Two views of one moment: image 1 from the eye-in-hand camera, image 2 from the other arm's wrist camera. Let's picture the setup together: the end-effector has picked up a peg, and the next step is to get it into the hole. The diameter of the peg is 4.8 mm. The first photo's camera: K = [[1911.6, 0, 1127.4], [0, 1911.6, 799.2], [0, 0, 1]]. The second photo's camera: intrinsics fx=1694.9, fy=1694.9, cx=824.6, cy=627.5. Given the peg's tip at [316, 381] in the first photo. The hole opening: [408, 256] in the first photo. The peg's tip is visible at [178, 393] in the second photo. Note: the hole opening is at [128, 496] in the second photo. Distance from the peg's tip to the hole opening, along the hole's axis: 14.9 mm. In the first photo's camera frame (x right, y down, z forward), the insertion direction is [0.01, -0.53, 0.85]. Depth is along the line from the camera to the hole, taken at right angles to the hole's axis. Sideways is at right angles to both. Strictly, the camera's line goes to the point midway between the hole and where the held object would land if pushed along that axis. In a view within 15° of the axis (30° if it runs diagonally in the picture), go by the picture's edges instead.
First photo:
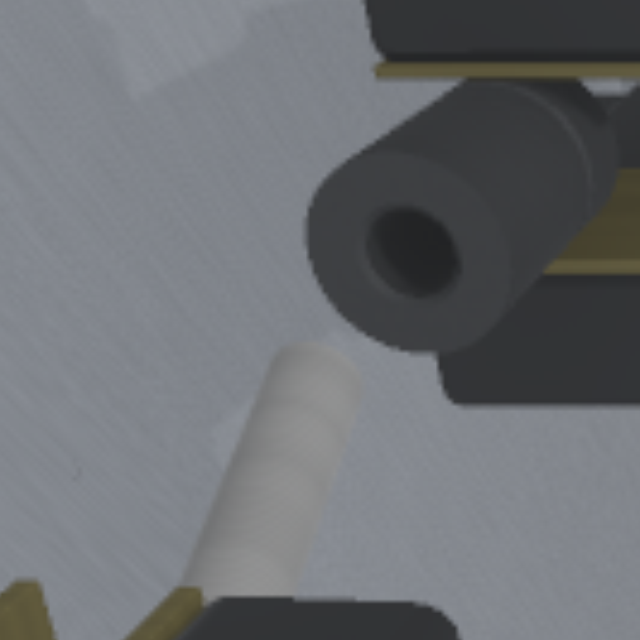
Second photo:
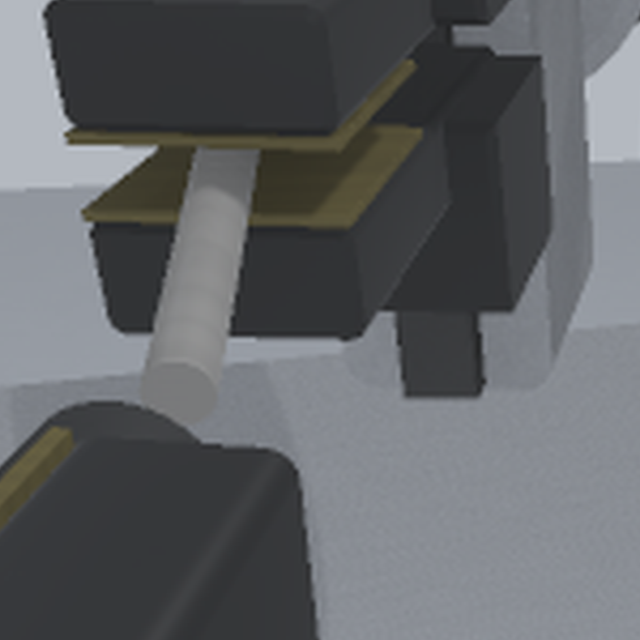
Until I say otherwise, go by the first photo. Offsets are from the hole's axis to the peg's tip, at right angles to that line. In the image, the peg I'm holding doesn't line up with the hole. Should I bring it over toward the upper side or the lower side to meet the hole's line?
upper

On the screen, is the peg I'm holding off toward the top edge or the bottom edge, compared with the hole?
bottom

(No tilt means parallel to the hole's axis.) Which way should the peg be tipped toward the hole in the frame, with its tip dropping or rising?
dropping

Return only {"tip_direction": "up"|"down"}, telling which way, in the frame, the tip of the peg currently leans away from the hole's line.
{"tip_direction": "up"}

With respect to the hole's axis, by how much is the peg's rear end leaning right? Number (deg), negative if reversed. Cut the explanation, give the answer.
6

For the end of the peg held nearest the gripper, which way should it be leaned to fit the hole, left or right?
left

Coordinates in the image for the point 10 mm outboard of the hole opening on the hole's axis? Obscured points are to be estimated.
[347, 308]

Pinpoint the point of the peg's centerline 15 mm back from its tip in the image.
[252, 551]

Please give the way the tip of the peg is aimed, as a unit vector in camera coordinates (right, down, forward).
[-0.10, -0.69, 0.71]

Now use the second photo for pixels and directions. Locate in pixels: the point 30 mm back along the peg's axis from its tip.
[218, 197]

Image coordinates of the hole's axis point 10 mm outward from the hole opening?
[188, 422]

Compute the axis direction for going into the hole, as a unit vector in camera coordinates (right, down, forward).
[-0.02, 0.53, -0.85]

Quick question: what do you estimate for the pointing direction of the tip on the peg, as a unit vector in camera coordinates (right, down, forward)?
[0.19, 0.62, -0.76]

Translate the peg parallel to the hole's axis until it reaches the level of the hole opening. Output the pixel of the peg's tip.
[89, 500]

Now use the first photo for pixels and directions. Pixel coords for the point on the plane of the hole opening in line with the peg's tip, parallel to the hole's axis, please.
[410, 294]
